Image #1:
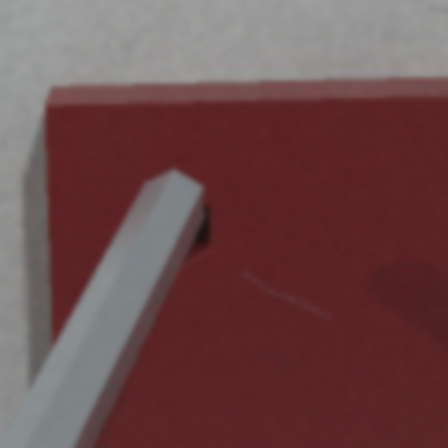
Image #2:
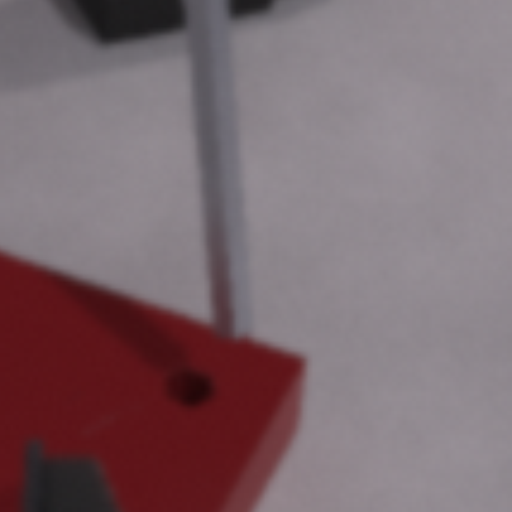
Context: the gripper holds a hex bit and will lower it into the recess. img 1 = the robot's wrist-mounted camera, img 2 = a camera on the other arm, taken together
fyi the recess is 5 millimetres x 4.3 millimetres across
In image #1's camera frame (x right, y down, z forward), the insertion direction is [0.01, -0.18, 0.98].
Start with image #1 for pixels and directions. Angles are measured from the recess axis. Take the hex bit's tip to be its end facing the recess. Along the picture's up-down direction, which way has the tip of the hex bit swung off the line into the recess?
Upward
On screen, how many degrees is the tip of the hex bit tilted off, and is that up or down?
15°, up
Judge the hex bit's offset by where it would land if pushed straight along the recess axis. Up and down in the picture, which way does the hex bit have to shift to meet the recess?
Down
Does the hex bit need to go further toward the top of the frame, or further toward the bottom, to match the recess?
Further toward the bottom
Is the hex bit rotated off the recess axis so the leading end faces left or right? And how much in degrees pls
Right, 13°
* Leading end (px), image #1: [175, 198]
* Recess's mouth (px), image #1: [177, 229]
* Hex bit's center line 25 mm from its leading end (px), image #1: [68, 405]
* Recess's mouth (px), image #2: [188, 386]
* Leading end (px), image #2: [233, 330]
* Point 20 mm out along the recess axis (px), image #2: [202, 223]
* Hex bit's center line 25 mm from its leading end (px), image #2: [210, 66]
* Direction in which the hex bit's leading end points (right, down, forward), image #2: [0.11, 0.93, 0.34]
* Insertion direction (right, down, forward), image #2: [-0.01, 0.78, 0.63]
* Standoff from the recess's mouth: 8.6 mm
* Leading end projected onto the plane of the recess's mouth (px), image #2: [226, 398]
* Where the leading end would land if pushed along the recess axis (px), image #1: [174, 174]
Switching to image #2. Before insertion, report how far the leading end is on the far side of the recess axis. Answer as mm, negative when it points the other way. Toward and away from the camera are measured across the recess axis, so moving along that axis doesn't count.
-1.1
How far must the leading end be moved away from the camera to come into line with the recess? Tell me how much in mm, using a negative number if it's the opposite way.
1.1
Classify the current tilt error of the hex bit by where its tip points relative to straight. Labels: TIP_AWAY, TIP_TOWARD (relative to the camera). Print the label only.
TIP_TOWARD
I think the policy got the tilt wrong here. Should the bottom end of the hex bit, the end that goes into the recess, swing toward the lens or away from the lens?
away
